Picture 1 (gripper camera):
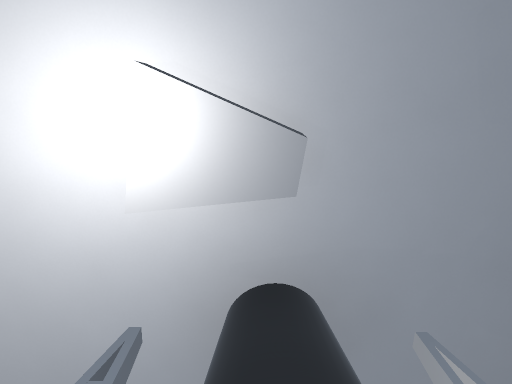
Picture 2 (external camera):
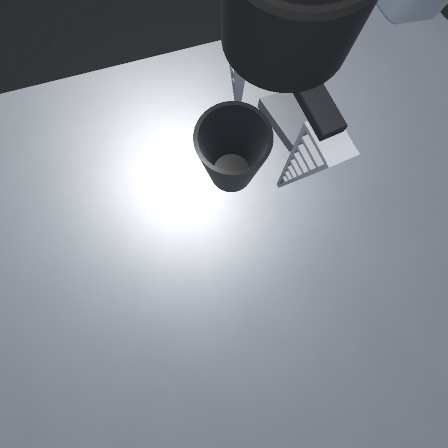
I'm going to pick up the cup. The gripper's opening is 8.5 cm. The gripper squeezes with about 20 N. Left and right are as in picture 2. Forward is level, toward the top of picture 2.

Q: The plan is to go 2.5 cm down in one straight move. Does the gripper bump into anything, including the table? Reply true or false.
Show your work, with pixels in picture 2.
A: Path of the gripper's tip: (258, 141) to (255, 153)
Height above the table: 4.0 cm to 1.5 cm
Nothing is in the way.
Answer: false
